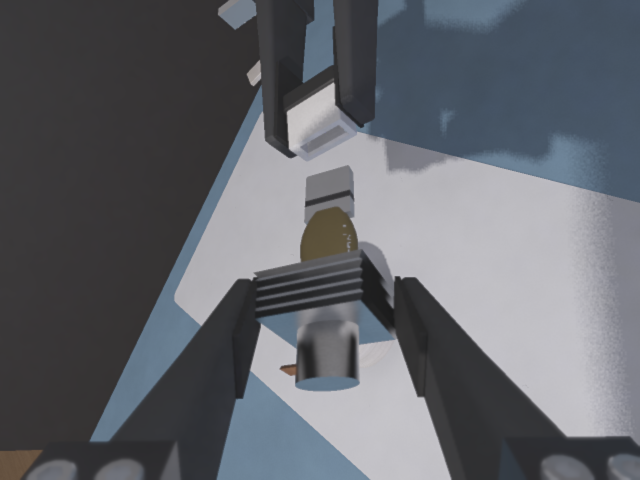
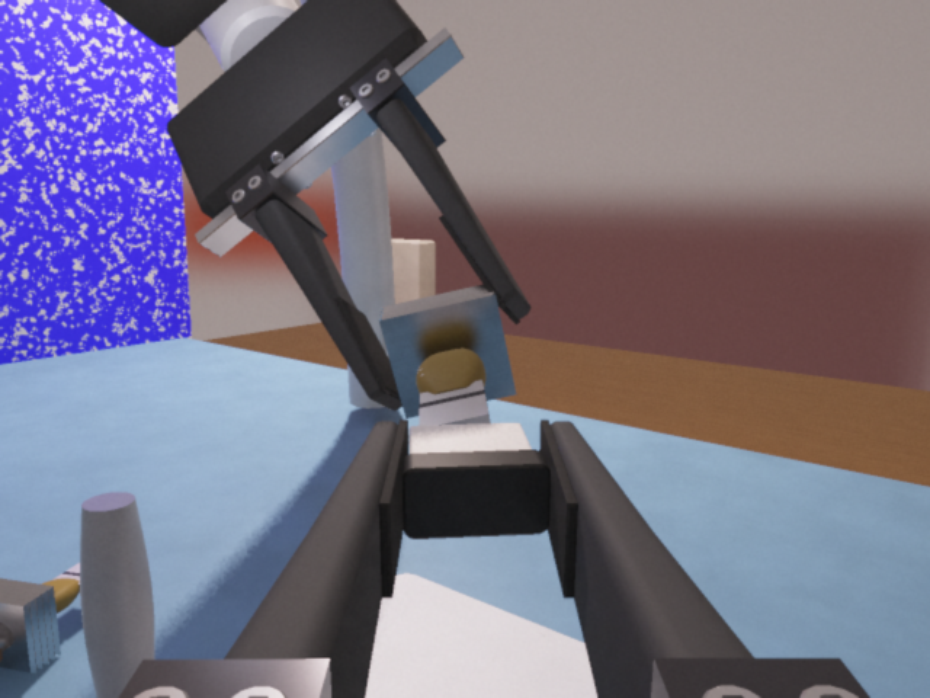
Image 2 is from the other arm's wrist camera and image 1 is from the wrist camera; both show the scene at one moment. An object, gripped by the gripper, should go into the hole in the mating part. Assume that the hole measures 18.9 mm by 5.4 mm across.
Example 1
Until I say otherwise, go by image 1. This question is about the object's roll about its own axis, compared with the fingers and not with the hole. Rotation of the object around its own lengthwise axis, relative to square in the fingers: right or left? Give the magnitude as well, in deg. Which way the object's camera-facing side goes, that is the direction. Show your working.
Across its leading end, its midline runs from (309, 179) to (350, 168)
Square in the fingers, that would run from (307, 173) to (351, 174)
So it's rolled about 25° left
Final answer: Left, 25°
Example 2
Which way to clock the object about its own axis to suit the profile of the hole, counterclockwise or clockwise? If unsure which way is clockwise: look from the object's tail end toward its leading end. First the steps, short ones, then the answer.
Across its leading end, its midline runs from (309, 179) to (350, 168)
Matched to the hole, that would run from (312, 182) to (347, 165)
So it's rolled about 13° clockwise
Final answer: Counterclockwise
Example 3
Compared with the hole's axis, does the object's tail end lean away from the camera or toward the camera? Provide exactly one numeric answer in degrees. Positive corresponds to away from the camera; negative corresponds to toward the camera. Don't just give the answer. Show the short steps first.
Leading end at (329, 173)
50 mm back along its center line: (328, 294)
If it were straight, that would be at (342, 298)
The difference has a component of 4.8 px toward the camera
At about 1.14 px/mm, that's 4.8 / 1.14 = 4.2 mm
Its tail end leans asin(4.2 / 50) = 5° that way, so its leading end points away from the camera
Final answer: -5
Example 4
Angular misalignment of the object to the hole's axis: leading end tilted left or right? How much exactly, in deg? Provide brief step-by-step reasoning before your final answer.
Leading end at (329, 173)
50 mm back along its center line: (328, 294)
If it were straight, that would be at (342, 298)
The difference has a component of 13.9 px left
At about 3.09 px/mm, that's 13.9 / 3.09 = 4.5 mm
Its tail end leans asin(4.5 / 50) = 5° that way, so its leading end points right
Final answer: Right, 5°
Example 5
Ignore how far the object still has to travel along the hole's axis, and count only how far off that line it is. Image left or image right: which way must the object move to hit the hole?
Image left
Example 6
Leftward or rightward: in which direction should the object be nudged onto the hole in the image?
Leftward
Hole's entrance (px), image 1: (322, 141)
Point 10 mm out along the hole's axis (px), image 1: (324, 162)
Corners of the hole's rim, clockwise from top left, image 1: (299, 148), (338, 127), (346, 134), (308, 155)
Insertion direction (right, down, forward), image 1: [-0.07, -0.88, 0.47]
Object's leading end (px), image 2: (455, 428)
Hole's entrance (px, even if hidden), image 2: (465, 448)
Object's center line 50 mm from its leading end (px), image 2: (449, 355)
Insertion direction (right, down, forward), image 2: [0.08, 0.24, -0.97]
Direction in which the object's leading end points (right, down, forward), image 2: [0.05, 0.36, -0.93]
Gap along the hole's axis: 15.6 mm
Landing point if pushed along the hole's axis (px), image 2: (460, 452)
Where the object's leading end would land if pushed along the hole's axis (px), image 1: (326, 141)
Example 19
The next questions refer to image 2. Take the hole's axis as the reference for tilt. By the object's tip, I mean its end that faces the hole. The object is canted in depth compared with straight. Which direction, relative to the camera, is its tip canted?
Away from the camera
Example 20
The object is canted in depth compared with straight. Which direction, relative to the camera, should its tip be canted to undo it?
Toward the camera
